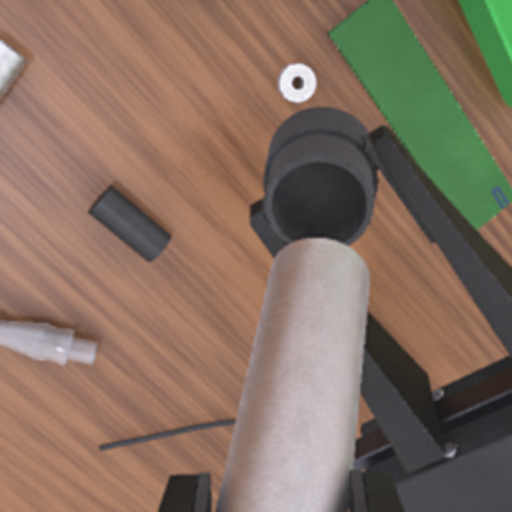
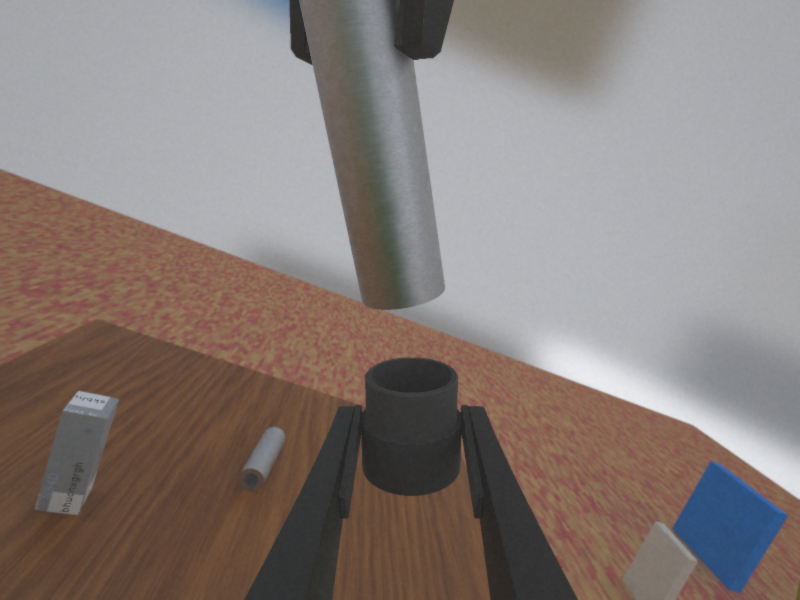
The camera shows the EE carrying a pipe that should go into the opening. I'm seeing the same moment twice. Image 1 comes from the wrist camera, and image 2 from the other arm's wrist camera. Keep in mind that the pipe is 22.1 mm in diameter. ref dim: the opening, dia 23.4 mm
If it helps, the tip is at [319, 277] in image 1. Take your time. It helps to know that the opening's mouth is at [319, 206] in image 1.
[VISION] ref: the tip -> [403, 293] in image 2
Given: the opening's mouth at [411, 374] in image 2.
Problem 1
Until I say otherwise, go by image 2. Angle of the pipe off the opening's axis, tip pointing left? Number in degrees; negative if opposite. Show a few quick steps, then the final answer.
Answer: Tip at [403, 293]
50 mm back along its center line: [367, 86]
If it were straight, that would be at [402, 86]
The difference has a component of 34.4 px left
At about 4.35 px/mm, that's 34.4 / 4.35 = 7.9 mm
Its tail end leans asin(7.9 / 50) = 9° that way, so its tip points right
=> -9

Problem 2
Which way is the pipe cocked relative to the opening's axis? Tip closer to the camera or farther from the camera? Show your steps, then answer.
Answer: If it were straight, the pipe would be seen about 76° from end-on
It's seen about 71° from end-on
Its tail end leans 76 - 71 = 5° closer to the camera, so its tip points farther from the camera
=> Farther

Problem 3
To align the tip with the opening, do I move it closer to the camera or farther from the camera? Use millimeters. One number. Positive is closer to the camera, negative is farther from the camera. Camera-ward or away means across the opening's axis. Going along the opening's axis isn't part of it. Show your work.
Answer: Image 2: tip at [403, 293], opening at [411, 374]
Image 1: tip at [319, 277], opening at [319, 206]
Let g be the gap along the axis, d the offset away from image 2's camera, and s the offset to the right in image 2
s ≈ -2.2 mm
In image 2 it looks 21.0 mm out along the axis: 0.91 g + 0.41 d = 21.0
In image 1 it looks 15.6 mm out along the axis: 0.44 g - 0.72 d - 0.53 s = 15.6
Solving: g = 25.2 mm, d = -4.7 mm
=> -4.7
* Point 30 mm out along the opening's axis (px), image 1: [315, 269]
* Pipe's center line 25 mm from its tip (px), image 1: [306, 358]
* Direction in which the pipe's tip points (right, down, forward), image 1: [0.13, -0.67, 0.73]
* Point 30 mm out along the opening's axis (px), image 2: [411, 271]
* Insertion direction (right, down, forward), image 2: [0.00, 0.96, 0.26]
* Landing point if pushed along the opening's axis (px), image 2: [403, 381]
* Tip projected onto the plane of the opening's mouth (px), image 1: [322, 225]
